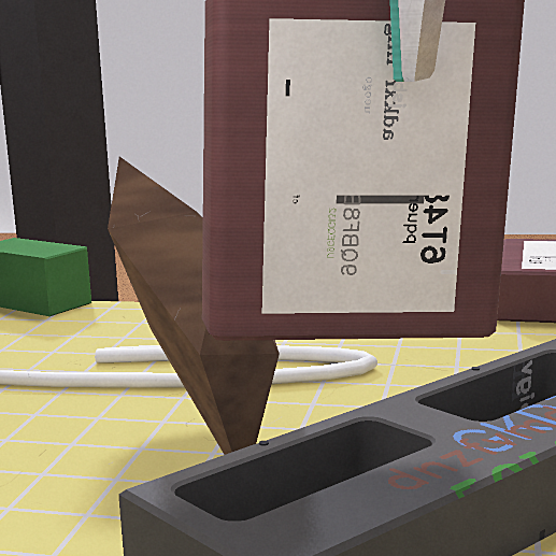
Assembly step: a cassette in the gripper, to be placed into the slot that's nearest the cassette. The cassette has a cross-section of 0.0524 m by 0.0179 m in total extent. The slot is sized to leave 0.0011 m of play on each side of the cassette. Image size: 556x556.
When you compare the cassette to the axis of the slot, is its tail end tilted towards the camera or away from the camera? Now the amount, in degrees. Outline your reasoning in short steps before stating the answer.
If it were straight, the cassette would be seen about 74° from end-on
It's seen about 78° from end-on
Its tail end leans 78 - 74 = 4° away from the camera, so its leading end points towards the camera
Final answer: 4° away
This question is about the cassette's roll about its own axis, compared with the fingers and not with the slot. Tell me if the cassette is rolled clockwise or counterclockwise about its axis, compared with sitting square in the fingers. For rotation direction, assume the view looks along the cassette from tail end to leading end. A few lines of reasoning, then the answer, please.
Across its leading end, its midline runs from (210, 331) to (476, 328)
Square in the fingers, that would run from (240, 347) to (435, 314)
So it's rolled about 32° clockwise
Final answer: clockwise
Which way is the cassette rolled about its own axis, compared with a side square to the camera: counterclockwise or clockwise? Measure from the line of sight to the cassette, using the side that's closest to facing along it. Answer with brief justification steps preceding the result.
Across its leading end, its midline runs from (210, 331) to (476, 328)
Square to the camera, that would run from (211, 324) to (484, 335)
So it's rolled about 14° counterclockwise
Final answer: counterclockwise
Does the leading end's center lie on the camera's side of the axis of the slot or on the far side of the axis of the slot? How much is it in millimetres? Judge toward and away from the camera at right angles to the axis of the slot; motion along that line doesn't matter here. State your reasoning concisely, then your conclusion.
Leading end at (345, 329), slot at (308, 463)
Gap along the axis ≈ 27.7 mm
Pushed straight in, it lands at (345, 466)
Its miss has a component of 3.6 px towards the camera
Scale that way ≈ 2.08 px/mm
Offset = 3.6 / 2.08 = 1.7 mm
Final answer: 1.7 mm to the camera's side
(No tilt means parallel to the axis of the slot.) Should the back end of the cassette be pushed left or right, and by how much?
Left, 3°
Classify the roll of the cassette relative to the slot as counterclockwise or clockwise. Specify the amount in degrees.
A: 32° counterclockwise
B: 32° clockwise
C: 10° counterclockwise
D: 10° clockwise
B
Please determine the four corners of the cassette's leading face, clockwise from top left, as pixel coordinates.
(206, 322), (462, 319), (492, 337), (215, 340)
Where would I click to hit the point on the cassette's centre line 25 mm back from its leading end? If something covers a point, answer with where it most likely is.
(352, 193)
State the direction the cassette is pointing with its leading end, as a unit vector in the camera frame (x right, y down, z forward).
[-0.01, 0.97, 0.26]
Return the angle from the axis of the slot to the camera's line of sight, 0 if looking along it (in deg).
66
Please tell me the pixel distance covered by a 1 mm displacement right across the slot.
5.1
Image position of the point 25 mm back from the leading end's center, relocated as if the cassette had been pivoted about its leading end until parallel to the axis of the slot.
(345, 194)
